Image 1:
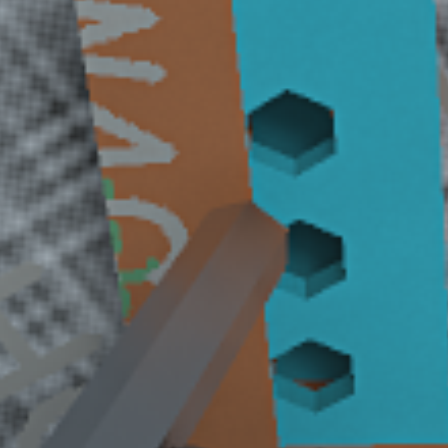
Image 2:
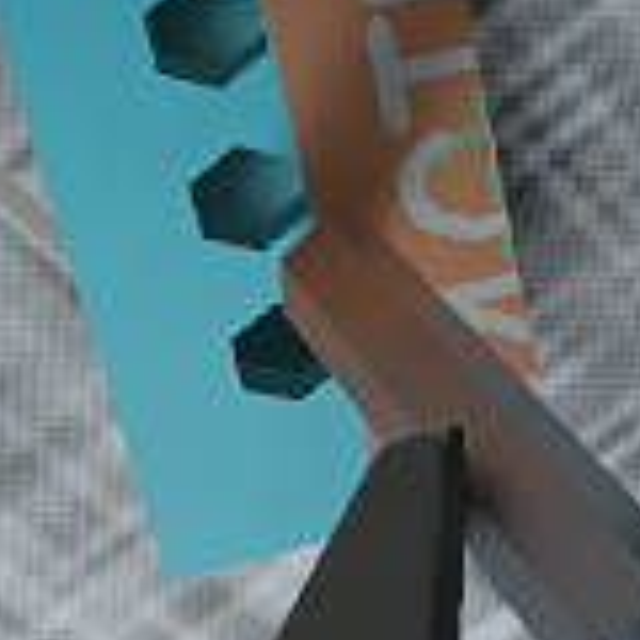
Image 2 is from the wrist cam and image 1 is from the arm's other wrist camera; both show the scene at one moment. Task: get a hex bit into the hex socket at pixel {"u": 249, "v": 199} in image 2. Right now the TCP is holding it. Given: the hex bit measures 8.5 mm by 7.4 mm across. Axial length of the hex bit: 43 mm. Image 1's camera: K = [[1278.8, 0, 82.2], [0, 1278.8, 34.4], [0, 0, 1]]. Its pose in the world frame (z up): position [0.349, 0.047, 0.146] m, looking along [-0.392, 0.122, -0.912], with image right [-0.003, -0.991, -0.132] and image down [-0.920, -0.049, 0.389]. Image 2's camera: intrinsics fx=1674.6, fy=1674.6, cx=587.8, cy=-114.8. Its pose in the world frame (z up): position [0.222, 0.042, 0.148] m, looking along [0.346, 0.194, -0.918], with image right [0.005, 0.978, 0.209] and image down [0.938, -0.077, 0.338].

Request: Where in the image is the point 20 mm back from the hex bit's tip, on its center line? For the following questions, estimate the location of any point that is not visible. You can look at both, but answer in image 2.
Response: (454, 414)

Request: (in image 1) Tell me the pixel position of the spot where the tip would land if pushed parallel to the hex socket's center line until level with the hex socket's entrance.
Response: (249, 217)

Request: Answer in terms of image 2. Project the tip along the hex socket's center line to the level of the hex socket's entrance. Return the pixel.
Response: (325, 242)

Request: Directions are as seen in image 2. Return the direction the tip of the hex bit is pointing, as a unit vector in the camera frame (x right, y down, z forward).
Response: [-0.51, -0.25, 0.82]

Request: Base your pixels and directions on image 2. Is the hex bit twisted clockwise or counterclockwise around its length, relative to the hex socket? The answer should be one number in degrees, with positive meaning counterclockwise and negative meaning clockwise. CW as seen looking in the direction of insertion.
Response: -8

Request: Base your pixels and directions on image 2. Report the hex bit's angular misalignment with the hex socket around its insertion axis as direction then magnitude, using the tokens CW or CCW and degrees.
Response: CW 8

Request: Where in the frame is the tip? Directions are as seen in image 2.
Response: (328, 267)

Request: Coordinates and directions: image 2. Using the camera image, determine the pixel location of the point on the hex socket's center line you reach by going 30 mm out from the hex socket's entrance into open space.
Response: (262, 483)

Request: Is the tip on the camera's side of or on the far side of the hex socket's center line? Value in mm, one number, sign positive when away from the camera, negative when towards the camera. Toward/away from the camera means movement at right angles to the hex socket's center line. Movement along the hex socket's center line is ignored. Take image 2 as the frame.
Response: +4.3

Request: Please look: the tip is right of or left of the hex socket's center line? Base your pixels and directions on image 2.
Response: right

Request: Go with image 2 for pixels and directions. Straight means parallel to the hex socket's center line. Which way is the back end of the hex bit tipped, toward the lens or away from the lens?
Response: Toward the lens

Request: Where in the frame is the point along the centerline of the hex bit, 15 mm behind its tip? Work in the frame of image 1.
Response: (187, 333)

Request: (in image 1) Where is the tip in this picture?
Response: (249, 236)

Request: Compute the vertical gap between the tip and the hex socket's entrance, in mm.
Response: 3.3

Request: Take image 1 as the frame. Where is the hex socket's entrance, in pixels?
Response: (302, 260)

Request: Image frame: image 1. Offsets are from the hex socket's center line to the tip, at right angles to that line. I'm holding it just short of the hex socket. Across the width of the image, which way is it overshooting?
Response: To the left.

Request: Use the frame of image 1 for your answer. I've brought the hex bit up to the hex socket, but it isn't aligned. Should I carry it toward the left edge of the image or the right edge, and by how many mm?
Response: The right edge, 4.8 mm
